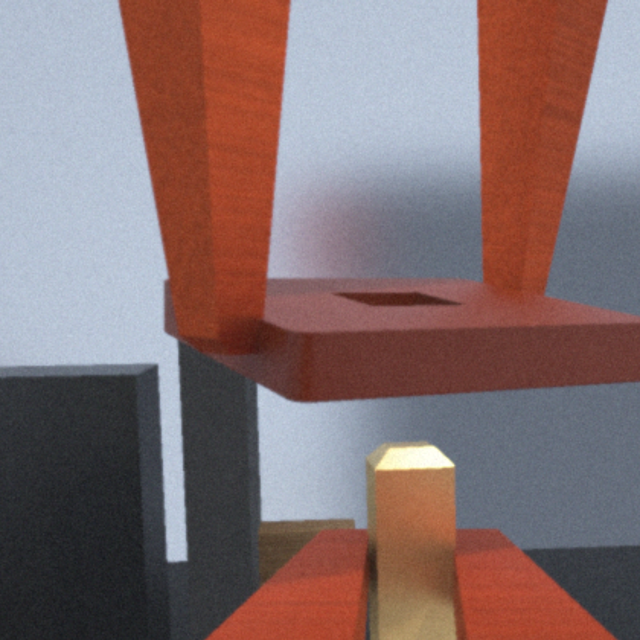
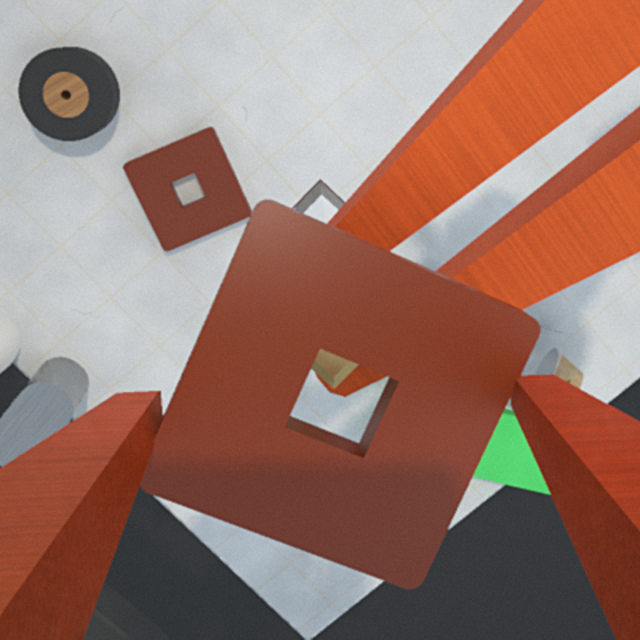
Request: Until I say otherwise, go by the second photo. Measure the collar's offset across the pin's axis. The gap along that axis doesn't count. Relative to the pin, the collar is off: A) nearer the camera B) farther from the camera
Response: B
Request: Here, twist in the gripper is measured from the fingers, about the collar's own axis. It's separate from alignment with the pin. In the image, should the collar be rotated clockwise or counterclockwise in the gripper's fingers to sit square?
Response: counterclockwise
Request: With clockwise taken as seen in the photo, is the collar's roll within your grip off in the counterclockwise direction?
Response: No
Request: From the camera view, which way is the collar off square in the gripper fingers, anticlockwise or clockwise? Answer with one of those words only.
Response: clockwise
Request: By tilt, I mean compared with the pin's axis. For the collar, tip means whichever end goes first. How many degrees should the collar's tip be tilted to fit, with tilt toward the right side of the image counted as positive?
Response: 3°
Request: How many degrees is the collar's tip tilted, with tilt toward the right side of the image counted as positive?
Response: -3°
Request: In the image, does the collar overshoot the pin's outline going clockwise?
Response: No.
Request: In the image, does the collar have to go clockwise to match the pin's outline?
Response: Yes.
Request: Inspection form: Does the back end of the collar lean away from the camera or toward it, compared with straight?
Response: The back end leans 7° toward the camera.
